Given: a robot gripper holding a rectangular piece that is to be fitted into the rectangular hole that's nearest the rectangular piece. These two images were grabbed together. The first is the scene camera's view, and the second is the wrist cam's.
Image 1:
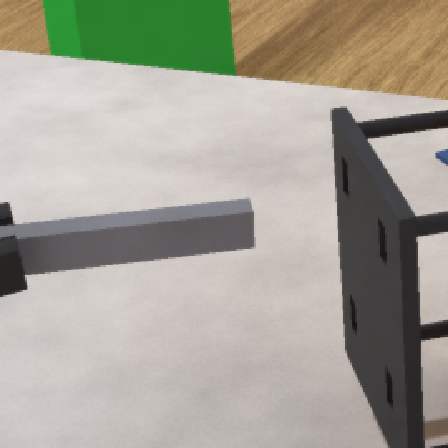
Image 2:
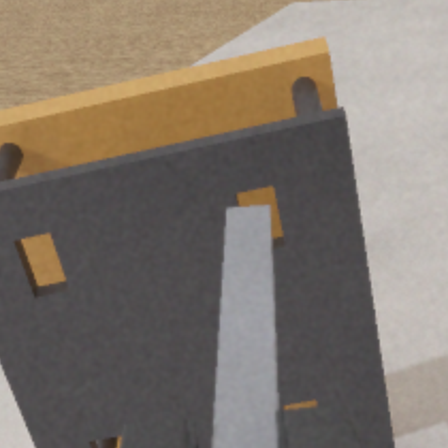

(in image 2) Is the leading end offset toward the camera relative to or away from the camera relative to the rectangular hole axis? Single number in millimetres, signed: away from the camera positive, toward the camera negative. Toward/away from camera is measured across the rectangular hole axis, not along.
-10.8
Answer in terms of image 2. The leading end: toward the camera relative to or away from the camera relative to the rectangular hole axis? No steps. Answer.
toward
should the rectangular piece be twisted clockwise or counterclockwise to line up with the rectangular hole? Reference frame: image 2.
counterclockwise
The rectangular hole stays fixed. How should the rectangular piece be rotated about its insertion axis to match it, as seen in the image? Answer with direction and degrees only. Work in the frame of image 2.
counterclockwise 8 degrees
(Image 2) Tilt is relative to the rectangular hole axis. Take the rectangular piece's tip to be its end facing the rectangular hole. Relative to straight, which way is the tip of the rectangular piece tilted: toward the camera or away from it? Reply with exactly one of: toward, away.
away
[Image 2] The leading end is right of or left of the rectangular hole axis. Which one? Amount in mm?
left, 1.8 mm
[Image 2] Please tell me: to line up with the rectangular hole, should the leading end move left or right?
right
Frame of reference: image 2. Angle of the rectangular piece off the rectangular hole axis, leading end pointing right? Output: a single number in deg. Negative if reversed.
1
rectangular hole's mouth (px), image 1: (382, 242)
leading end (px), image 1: (252, 223)
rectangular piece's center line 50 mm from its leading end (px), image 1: (36, 248)
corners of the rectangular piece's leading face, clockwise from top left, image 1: (249, 198), (253, 211), (254, 247), (250, 234)
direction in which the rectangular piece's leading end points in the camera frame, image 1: [0.96, -0.11, 0.26]
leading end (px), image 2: (250, 242)
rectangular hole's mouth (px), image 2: (260, 220)
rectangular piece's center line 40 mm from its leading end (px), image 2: (249, 391)
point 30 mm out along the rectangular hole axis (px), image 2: (266, 303)
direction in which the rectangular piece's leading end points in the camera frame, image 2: [0.02, -0.58, 0.81]
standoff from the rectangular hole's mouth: 32.0 mm
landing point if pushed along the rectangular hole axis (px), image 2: (246, 160)
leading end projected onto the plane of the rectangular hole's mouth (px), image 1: (380, 203)
